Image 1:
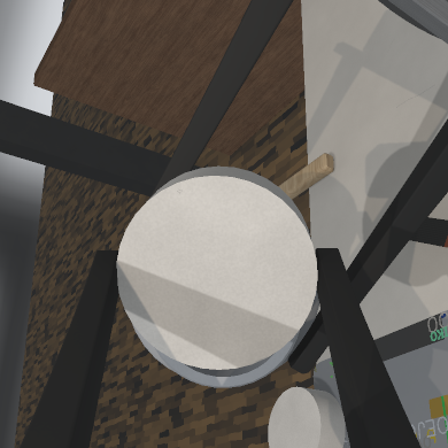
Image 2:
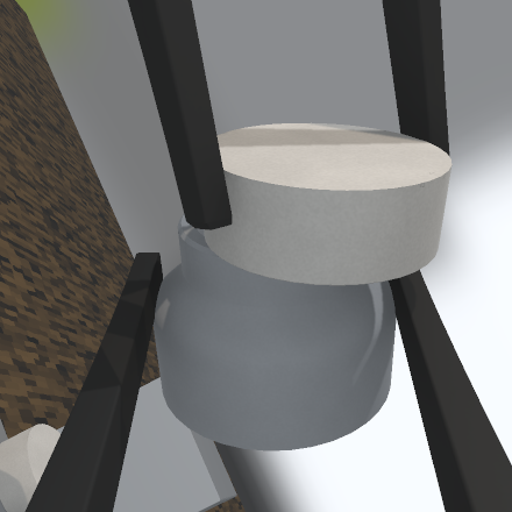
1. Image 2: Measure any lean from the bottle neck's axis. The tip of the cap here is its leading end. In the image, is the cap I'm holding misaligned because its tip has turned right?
No
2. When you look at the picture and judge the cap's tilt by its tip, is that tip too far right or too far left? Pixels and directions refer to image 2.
The tip is too far left.
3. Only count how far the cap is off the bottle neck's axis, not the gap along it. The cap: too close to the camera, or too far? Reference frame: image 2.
Too close
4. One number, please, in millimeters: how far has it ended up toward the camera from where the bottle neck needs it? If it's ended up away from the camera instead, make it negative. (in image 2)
+16.7 mm
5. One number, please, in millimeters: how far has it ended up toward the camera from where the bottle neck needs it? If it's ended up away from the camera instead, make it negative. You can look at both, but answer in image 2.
+16.7 mm
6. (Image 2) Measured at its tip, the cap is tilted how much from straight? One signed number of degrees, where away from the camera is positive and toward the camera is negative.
-2°
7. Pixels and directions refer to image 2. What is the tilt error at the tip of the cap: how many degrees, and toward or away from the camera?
2° toward the camera
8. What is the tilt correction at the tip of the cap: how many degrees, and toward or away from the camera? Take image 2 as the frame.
2° away from the camera
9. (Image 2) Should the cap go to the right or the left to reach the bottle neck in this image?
The left
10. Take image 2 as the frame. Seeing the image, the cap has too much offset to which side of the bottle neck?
The right
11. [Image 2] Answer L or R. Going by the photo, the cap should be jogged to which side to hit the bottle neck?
L
